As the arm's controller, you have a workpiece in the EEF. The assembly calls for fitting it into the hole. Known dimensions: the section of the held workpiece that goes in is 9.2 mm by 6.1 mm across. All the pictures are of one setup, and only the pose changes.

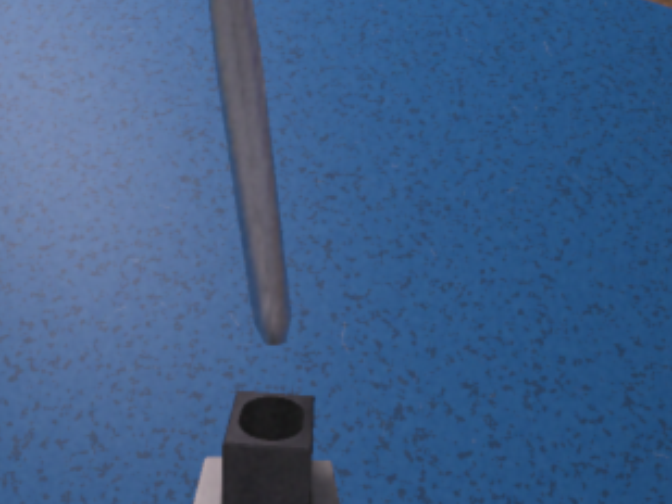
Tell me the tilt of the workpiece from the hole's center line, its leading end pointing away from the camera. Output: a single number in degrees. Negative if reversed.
0
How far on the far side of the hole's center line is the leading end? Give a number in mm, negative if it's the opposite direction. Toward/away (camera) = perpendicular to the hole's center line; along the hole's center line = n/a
8.1
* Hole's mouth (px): (271, 417)
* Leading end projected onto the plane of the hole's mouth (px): (272, 392)

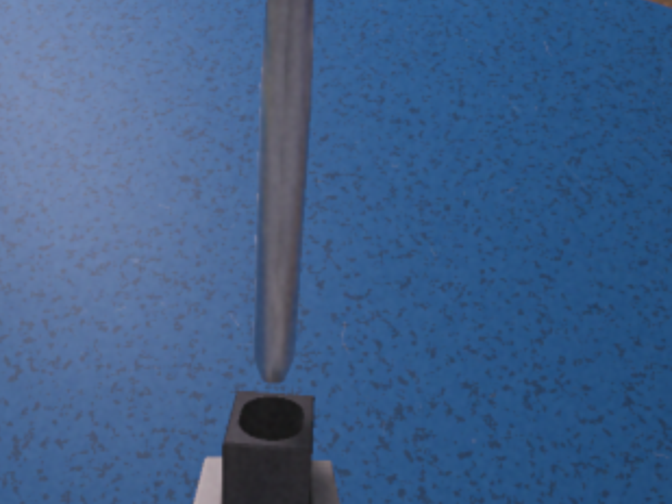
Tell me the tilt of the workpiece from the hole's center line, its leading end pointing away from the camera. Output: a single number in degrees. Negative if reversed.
0
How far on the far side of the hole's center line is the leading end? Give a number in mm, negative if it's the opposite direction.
0.0
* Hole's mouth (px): (271, 417)
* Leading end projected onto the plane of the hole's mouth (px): (271, 417)
